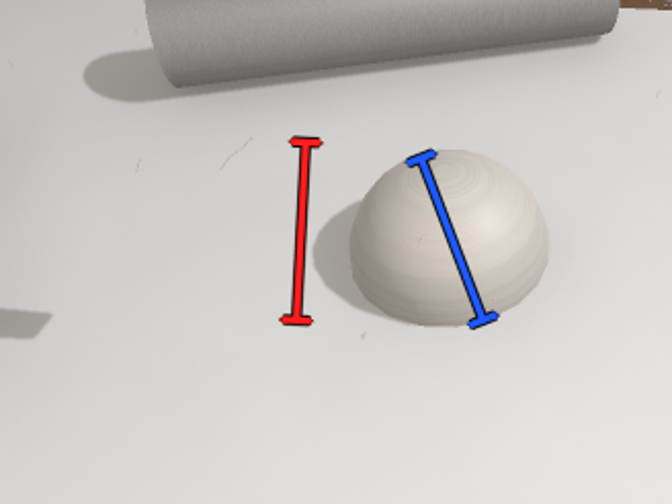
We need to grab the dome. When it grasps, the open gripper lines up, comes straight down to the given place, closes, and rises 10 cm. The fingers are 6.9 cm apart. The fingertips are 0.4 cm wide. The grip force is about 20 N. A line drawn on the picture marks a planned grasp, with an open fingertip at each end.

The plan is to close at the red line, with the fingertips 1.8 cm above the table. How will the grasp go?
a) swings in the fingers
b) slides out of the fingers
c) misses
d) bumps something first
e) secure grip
c
